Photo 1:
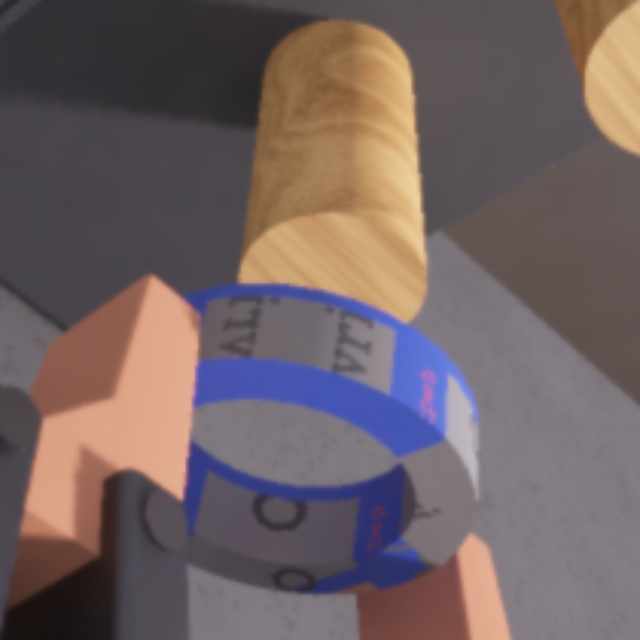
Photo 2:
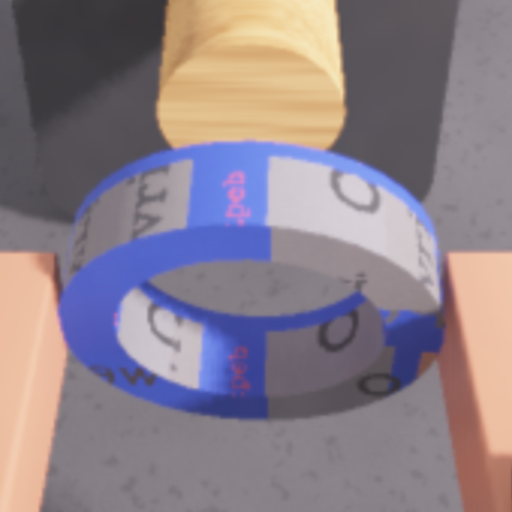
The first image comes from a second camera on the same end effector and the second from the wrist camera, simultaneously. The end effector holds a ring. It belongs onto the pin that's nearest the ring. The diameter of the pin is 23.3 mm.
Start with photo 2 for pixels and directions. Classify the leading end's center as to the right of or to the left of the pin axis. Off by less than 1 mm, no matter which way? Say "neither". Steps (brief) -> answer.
Leading end at (253,250), pin at (251,113)
Gap along the axis ≈ 15.9 mm
Pushed straight on, it lands at (253,146)
Its miss has a component of 2.5 px to the right
Scale that way ≈ 7.92 px/mm
Offset = 2.5 / 7.92 = 0.3 mm
Answer: neither
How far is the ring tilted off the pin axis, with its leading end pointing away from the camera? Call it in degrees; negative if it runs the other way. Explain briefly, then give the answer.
Leading end at (253,250)
10 mm back along its center line: (250,333)
If it were straight, that would be at (254,328)
The difference has a component of 5.2 px further from the camera
At about 5.48 px/mm, that's 5.2 / 5.48 = 0.9 mm
Its tail end leans asin(0.9 / 10) = 5° that way, so its leading end points nearer to the camera
Answer: -5
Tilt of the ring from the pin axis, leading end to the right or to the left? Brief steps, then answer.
Leading end at (253,250)
10 mm back along its center line: (250,333)
If it were straight, that would be at (254,328)
The difference has a component of 3.8 px to the left
At about 9.26 px/mm, that's 3.8 / 9.26 = 0.4 mm
Its tail end leans asin(0.4 / 10) = 2° that way, so its leading end points to the right
Answer: Right
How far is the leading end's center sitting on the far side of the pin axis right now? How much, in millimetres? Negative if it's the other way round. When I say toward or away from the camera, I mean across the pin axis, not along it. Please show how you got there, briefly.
Photo 2: leading end at (253,250), pin at (251,113)
Photo 1: leading end at (292,409), pin at (332,283)
Let g be the gap along the axis, d the offset away from photo 2's camera, and s the offset to the right in photo 2
s ≈ 0.3 mm
In photo 2 it looks 15.6 mm out along the axis: 0.72 g + 0.7 d = 15.6
In photo 1 it looks -4.3 mm across the axis (right is positive): -0.76 d + 0.65 s = -4.3
Solving: g = 15.9 mm, d = 5.9 mm
Answer: 5.9
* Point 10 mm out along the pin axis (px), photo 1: (331,346)
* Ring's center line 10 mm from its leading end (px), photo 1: (278,487)
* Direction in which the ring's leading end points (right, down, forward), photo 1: [0.15, -0.57, 0.81]
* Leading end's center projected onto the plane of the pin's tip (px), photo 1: (298,305)
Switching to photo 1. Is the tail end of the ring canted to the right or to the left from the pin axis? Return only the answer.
Left
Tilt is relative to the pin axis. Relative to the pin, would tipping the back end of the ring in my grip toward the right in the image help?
Yes
